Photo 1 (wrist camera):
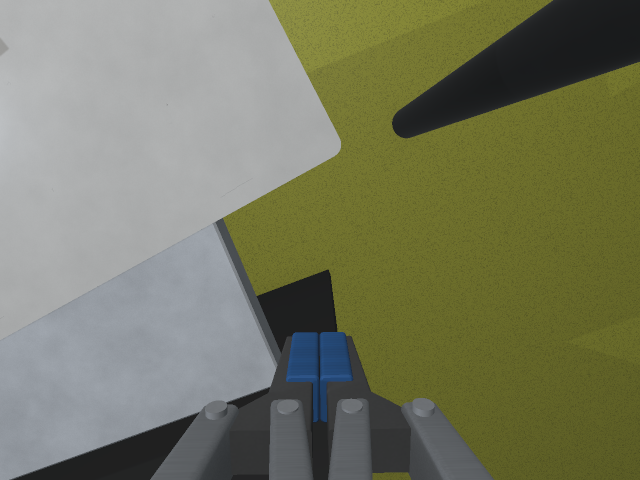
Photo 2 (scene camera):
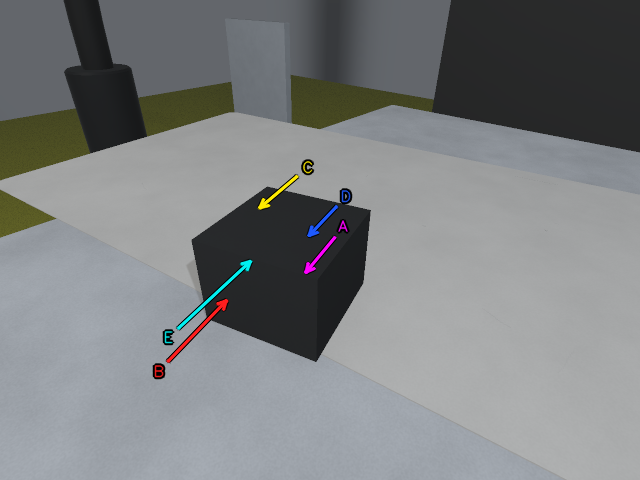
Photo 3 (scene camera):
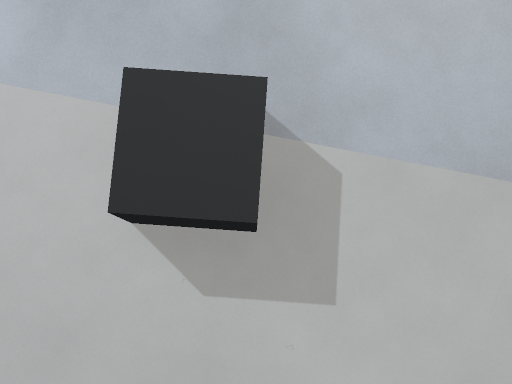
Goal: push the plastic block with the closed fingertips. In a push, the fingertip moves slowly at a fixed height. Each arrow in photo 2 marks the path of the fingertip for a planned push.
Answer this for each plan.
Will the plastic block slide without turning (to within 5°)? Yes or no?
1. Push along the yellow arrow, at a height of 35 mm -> No
